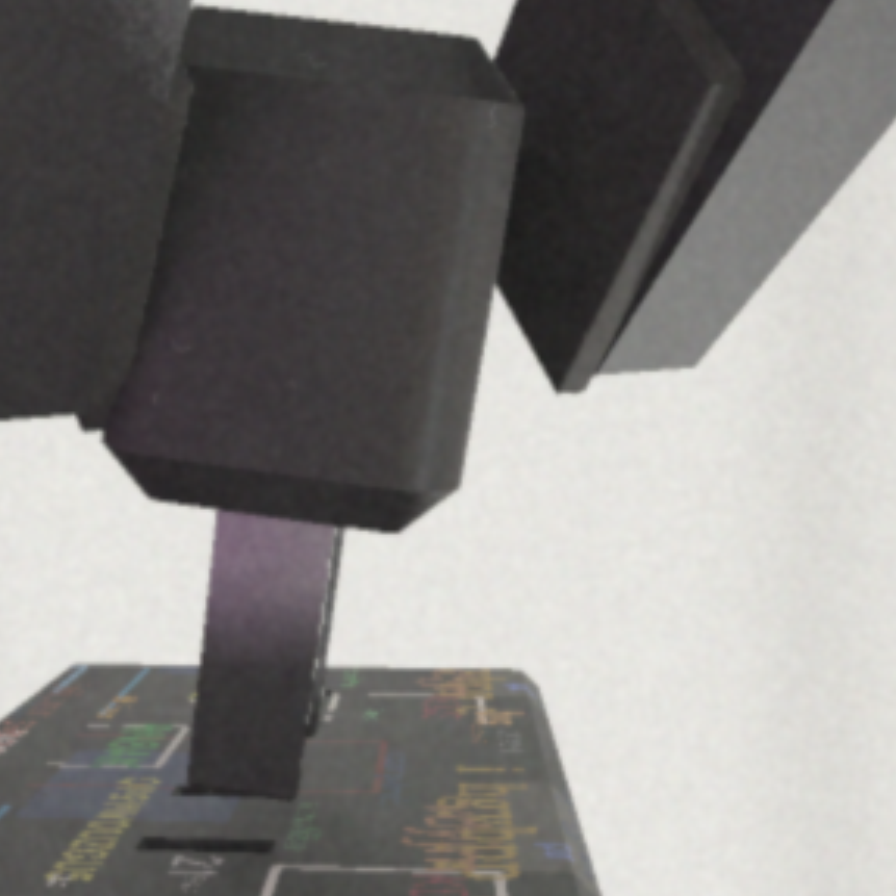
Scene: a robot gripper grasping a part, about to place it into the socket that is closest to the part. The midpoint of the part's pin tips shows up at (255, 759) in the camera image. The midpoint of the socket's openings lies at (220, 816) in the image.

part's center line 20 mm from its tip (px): (299, 415)
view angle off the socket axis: 76 deg
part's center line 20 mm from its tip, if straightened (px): (255, 410)
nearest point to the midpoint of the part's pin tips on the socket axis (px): (220, 773)
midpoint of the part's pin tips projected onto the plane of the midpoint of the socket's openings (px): (255, 801)

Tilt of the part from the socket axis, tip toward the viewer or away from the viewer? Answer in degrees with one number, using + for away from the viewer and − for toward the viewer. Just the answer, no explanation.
6

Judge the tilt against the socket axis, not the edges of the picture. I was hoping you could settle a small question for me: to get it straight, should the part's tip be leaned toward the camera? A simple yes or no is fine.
Yes

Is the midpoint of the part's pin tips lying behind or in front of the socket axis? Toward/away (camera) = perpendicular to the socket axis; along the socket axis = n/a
behind

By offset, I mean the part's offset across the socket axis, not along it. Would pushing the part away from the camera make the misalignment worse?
Yes

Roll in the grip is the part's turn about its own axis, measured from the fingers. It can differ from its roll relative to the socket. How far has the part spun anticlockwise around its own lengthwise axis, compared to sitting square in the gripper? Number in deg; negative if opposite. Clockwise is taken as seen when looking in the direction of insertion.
-31

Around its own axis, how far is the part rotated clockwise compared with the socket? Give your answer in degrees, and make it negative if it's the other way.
0

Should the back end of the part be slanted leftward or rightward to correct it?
It should be slanted leftward.

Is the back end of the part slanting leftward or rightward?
It slants rightward.

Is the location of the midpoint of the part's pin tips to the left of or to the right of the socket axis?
right

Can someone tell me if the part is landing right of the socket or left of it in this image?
It's landing right of it.
